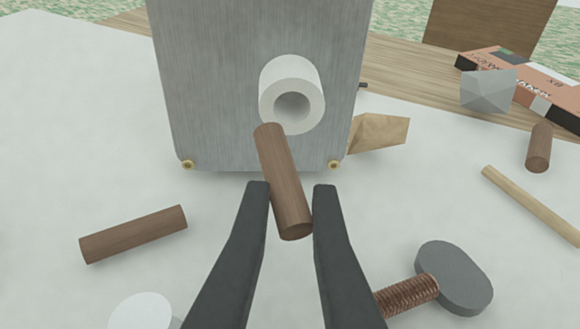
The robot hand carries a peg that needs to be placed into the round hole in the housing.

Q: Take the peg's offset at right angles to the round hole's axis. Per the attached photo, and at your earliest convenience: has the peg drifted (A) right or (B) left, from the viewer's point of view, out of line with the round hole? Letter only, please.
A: B
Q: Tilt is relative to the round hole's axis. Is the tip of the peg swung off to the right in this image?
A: No.
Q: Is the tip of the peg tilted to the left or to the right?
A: The tip is tilted to the left.
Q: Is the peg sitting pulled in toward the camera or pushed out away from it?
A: Pushed out away from the camera, 3 mm.
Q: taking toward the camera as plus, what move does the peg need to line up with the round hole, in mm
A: +3 mm
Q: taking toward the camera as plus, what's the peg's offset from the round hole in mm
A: -3 mm
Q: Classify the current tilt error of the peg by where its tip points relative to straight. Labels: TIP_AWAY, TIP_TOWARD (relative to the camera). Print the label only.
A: TIP_TOWARD
